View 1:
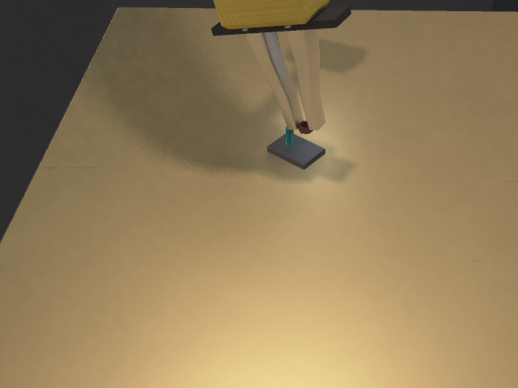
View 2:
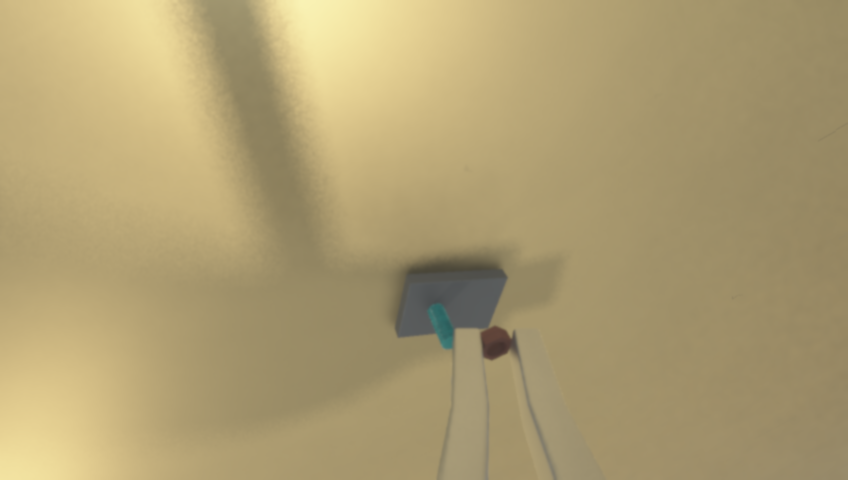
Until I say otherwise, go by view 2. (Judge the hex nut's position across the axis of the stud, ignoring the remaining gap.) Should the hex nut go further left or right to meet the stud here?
left
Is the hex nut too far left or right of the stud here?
right
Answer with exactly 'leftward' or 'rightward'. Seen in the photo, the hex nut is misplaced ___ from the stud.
rightward
